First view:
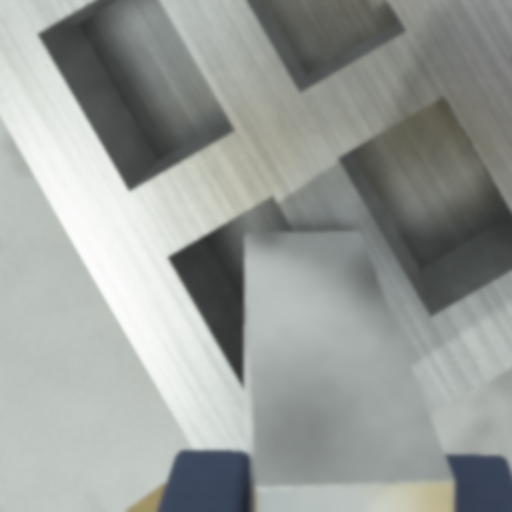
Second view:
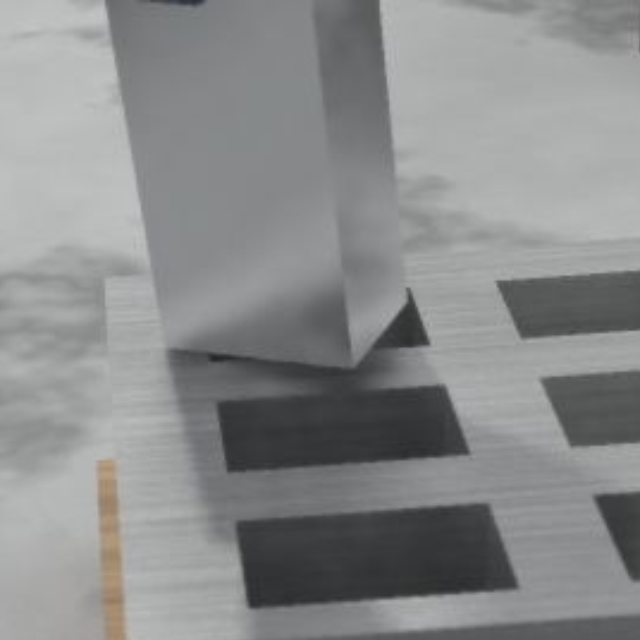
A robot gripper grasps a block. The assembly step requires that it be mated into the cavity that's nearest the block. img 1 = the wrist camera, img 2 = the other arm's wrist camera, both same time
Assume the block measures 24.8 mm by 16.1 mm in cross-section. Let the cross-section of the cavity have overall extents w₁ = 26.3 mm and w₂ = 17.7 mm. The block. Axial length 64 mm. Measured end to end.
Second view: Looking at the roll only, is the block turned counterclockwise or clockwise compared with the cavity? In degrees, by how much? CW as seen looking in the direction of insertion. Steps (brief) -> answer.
Across its leading end, its midline runs from (195, 316) to (381, 335)
Matched to the cavity, that would run from (184, 343) to (388, 308)
So it's rolled about 31° clockwise
Final answer: 31° clockwise
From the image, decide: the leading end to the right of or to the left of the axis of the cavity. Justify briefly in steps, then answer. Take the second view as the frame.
Leading end at (286, 326), cavity at (312, 323)
Gap along the axis ≈ 1.7 mm
Pushed straight in, it lands at (286, 339)
Its miss has a component of 26.3 px left
Scale that way ≈ 8.26 px/mm
Offset = 26.3 / 8.26 = 3.2 mm
Final answer: left
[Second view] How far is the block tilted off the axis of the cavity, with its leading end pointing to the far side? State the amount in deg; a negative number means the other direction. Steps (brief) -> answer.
If it were straight, the block would be seen about 66° from end-on
It's seen about 62° from end-on
Its rear end leans 66 - 62 = 4° to the near side, so its leading end points to the far side
Final answer: 4
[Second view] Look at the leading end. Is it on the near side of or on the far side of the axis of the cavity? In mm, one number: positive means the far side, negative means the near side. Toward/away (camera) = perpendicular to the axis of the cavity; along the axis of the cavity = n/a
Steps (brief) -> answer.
The second view: leading end at (286, 326), cavity at (312, 323)
The first view: leading end at (301, 317), cavity at (265, 305)
Let g be the gap along the axis, d the offset away from the second view's camera, and s the offset to the right in the second view
s ≈ -3.2 mm
In the second view it looks -0.2 mm out along the axis: 0.91 g + 0.4 d = -0.2
In the first view it looks 5.3 mm across the axis (right is positive): -0.79 d - 0.62 s = 5.3
Solving: g = 1.6 mm, d = -4.2 mm
Final answer: -4.2
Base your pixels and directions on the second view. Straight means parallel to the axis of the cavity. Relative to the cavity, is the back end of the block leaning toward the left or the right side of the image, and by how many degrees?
Toward the left side, 6 degrees
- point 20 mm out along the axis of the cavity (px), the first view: (253, 359)
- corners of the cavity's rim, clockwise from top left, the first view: (166, 257), (272, 195), (365, 354), (258, 416)
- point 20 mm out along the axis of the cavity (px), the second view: (310, 164)
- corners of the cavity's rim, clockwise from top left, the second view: (200, 303), (409, 287), (431, 345), (209, 362)
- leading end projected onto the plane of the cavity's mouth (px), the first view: (302, 313)
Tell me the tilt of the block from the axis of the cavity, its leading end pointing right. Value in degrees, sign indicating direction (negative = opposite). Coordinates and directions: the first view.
-7
